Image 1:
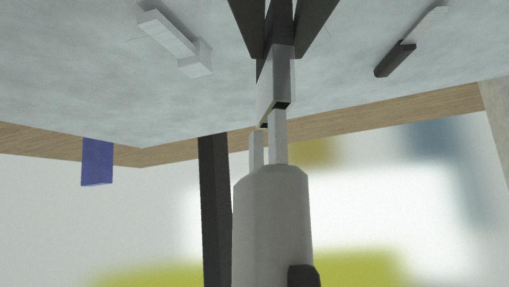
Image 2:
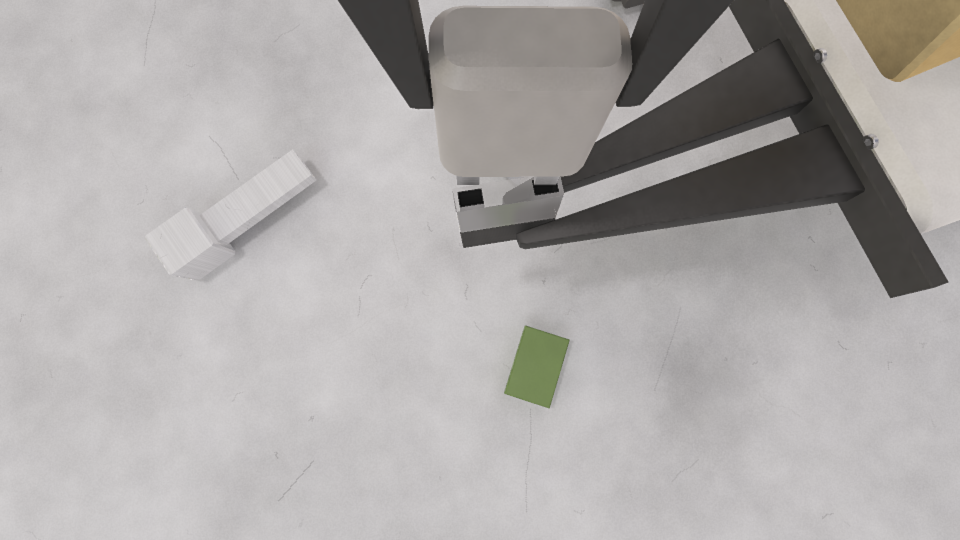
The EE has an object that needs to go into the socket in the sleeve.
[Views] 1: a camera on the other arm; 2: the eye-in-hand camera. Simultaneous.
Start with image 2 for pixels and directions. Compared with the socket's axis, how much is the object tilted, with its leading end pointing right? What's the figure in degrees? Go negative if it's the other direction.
-2.9
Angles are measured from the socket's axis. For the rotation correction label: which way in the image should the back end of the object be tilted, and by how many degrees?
Left, 2.9°
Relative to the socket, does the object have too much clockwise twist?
Yes.
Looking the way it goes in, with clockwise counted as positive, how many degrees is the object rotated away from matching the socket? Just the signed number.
+7.8
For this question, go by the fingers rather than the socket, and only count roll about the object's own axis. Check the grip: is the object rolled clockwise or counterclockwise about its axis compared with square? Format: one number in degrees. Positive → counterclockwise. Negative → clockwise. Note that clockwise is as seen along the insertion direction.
1.1
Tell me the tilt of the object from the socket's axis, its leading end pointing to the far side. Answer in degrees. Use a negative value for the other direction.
-0.5
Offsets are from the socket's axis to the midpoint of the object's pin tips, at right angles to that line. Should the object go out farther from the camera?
No
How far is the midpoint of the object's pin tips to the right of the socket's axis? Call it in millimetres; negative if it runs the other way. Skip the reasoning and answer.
-0.7
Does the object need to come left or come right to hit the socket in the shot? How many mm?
Right, 0.7 mm
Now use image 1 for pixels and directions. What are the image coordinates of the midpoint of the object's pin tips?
(265, 123)
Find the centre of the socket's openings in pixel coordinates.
(273, 116)
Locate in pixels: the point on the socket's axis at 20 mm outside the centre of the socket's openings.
(273, 171)
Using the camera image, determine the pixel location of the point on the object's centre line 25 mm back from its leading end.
(266, 192)
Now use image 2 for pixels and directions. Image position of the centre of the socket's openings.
(508, 191)
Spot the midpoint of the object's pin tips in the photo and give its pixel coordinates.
(506, 178)
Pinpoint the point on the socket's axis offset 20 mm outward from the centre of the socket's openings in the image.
(510, 162)
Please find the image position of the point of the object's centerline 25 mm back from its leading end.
(514, 136)
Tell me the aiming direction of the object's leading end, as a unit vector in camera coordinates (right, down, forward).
[-0.04, 0.24, 0.97]
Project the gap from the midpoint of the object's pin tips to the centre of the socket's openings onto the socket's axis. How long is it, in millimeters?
2.5 mm
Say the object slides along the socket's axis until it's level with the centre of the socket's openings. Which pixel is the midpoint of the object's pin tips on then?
(506, 182)
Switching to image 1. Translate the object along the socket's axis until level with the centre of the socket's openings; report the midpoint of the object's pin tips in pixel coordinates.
(265, 116)
